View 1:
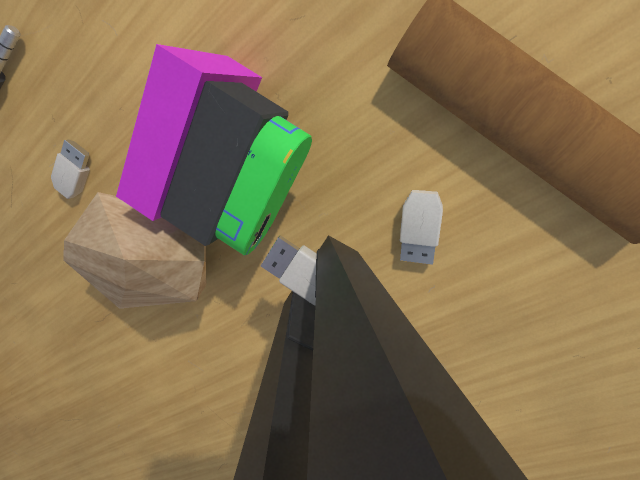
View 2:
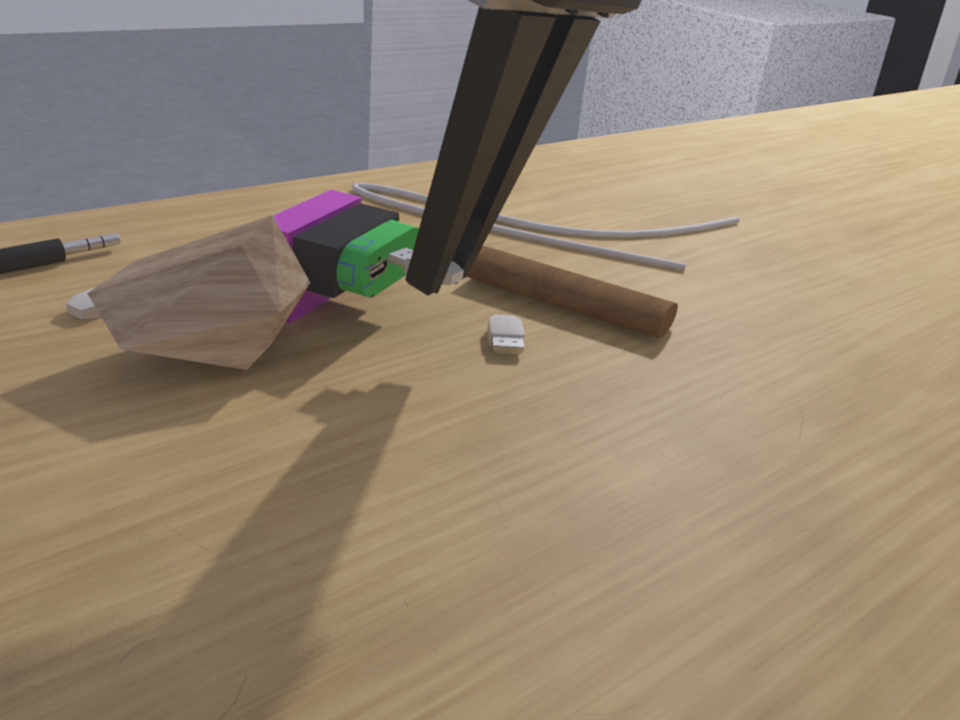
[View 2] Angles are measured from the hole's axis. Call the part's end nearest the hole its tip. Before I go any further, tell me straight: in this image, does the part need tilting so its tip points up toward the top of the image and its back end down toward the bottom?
No
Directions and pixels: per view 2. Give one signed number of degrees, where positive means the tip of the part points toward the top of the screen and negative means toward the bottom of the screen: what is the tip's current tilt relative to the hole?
4
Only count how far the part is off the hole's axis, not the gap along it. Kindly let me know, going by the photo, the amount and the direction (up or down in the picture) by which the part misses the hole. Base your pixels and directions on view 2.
Up, 8.2 mm
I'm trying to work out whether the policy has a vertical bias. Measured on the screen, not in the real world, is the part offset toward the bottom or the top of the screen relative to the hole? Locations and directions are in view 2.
Top
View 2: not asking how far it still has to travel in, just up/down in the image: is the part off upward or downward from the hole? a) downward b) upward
b
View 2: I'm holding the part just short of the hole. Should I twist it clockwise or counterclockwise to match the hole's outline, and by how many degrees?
Counterclockwise, 7 degrees.
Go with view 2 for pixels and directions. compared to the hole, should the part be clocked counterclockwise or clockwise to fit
counterclockwise
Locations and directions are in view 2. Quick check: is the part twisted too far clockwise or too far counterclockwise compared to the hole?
clockwise
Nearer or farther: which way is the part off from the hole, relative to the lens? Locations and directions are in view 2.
Nearer
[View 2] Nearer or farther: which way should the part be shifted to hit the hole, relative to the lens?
Farther
